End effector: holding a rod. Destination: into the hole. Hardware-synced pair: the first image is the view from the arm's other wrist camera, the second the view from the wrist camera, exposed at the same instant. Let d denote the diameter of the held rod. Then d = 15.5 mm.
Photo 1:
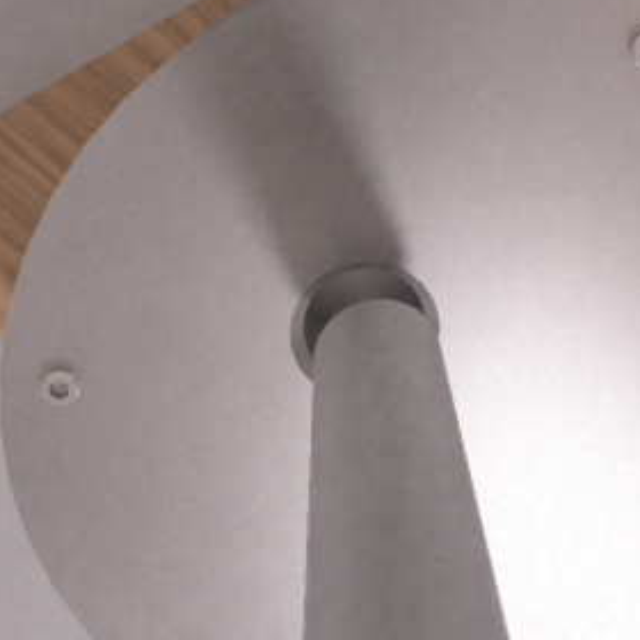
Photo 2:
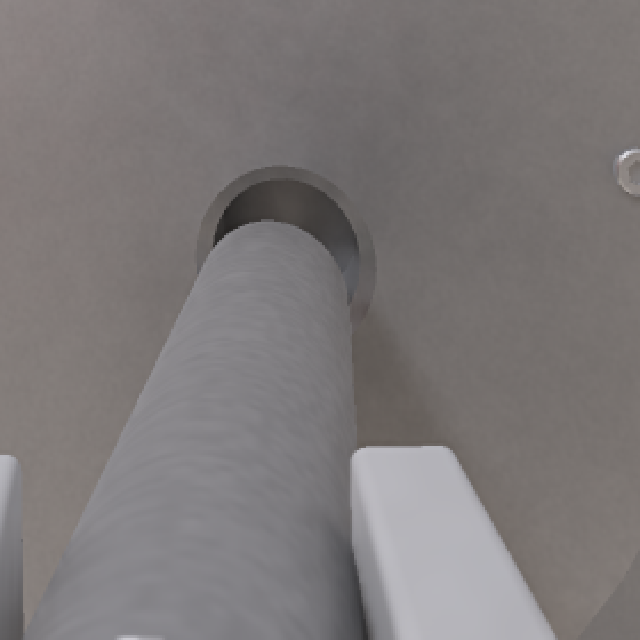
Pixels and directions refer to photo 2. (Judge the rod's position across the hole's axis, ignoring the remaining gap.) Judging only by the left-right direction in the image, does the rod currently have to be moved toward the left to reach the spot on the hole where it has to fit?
No
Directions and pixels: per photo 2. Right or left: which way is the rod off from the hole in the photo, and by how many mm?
Left, 0.6 mm
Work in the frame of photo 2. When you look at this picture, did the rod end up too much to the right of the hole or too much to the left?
left
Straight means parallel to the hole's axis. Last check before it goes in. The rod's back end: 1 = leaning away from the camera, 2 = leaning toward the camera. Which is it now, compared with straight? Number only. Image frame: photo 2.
2
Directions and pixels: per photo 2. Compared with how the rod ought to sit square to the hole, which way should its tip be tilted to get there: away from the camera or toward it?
Toward it
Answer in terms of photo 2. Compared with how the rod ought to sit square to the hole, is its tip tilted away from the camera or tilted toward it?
Away from the camera
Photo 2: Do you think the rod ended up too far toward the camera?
No
